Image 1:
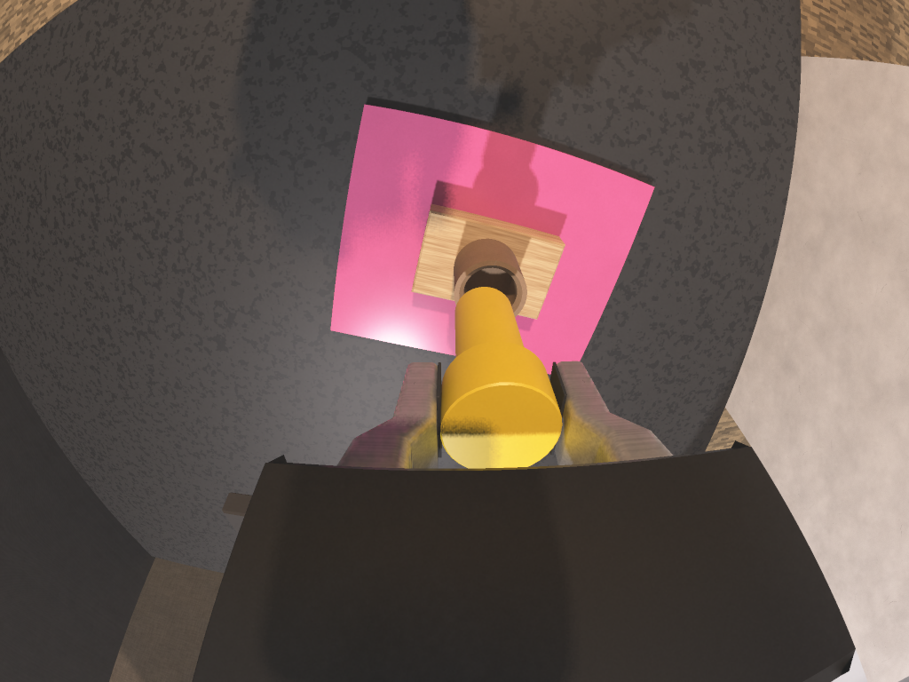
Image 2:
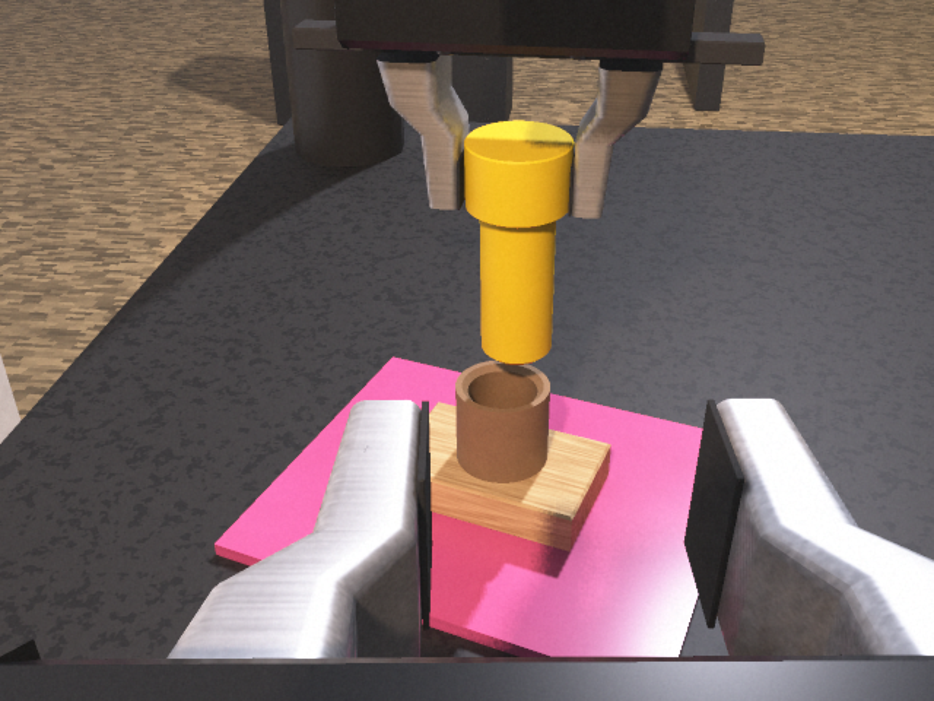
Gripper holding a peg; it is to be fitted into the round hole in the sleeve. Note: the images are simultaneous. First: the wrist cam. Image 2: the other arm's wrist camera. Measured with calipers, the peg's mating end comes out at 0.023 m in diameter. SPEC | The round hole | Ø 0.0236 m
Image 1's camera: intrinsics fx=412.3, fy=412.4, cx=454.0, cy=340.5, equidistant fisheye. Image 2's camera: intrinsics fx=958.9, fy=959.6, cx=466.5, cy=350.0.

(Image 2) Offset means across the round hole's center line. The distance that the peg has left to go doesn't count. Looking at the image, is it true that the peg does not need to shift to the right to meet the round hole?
Yes
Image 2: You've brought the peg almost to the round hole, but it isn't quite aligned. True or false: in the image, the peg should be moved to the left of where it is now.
True
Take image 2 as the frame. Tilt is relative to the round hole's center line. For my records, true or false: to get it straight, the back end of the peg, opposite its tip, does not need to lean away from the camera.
False
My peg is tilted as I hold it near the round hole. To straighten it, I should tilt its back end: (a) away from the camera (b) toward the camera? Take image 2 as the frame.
a
